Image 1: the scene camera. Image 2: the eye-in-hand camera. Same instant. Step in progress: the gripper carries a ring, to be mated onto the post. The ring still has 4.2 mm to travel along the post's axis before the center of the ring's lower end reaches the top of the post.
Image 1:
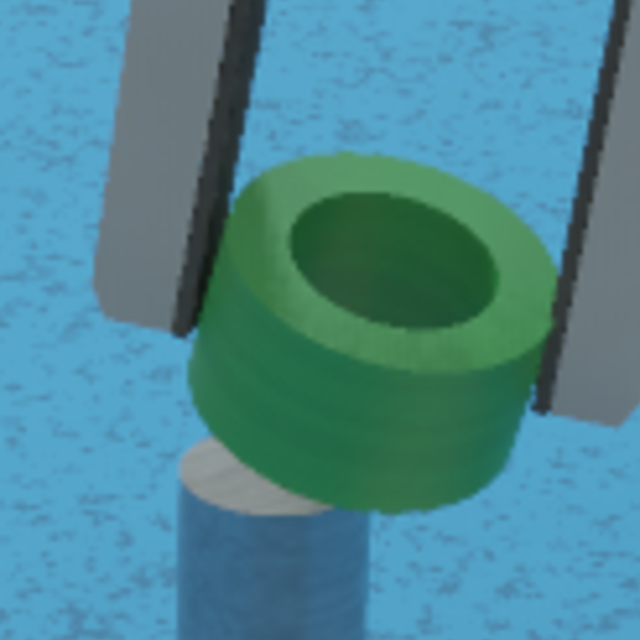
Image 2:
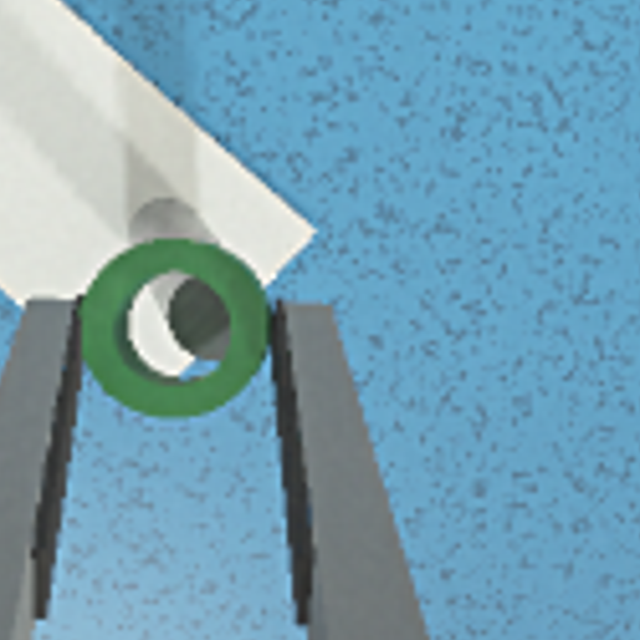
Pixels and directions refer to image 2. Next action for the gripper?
Tilt the ring's rear end 13° right and 11° down in the image, pivoting on its leading end. Shift the ring 0.004 m right. Then slide it straight on.
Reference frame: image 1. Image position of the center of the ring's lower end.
(350, 404)
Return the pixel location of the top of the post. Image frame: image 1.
(275, 470)
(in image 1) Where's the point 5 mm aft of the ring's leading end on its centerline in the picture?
(372, 330)
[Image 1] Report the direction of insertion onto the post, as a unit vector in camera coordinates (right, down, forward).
[-0.01, 0.89, 0.45]
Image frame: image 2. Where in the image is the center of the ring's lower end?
(184, 324)
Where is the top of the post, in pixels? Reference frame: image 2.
(217, 314)
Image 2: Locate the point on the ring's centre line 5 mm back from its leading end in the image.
(178, 326)
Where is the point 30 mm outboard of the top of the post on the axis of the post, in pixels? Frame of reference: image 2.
(268, 393)
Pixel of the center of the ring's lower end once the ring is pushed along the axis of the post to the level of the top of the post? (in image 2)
(179, 314)
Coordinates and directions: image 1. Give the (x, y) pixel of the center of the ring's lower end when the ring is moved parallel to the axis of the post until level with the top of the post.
(347, 478)
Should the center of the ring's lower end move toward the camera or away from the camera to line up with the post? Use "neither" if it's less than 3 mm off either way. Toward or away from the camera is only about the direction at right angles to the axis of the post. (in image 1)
neither
